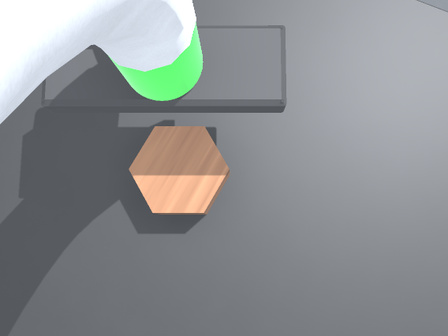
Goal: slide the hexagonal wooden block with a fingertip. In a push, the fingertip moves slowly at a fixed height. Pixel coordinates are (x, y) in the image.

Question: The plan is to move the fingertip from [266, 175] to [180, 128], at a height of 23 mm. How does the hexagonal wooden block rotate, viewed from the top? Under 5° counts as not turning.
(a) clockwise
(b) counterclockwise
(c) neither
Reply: b
